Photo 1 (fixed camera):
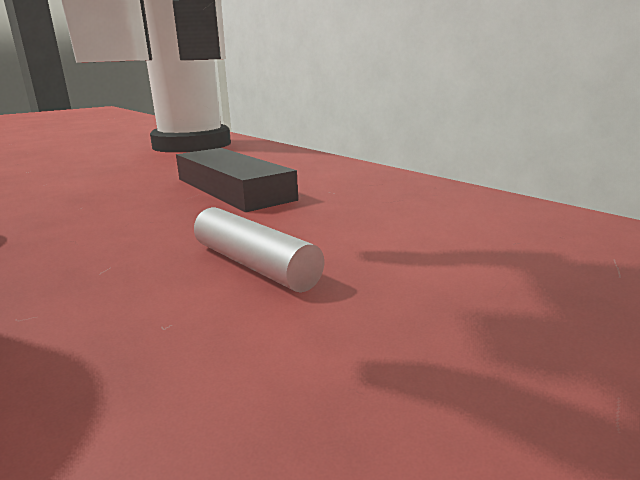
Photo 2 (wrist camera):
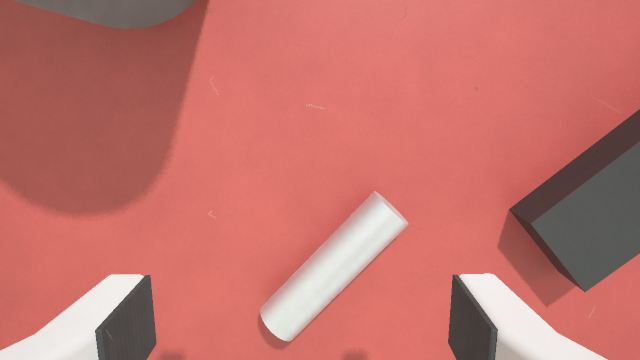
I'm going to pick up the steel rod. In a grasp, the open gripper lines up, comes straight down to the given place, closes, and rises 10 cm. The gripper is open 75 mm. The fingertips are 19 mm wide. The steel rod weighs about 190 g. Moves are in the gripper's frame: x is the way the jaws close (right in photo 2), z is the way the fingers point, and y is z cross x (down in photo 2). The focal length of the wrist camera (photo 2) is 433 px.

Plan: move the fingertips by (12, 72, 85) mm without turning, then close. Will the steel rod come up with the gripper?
No

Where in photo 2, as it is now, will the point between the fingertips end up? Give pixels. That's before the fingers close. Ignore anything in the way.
(336, 357)

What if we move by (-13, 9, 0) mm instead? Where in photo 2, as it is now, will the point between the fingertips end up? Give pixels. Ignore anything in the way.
(252, 341)

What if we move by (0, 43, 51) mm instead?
(308, 343)

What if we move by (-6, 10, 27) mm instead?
(287, 294)

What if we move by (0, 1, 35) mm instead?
(306, 257)

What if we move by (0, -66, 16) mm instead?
(301, 43)
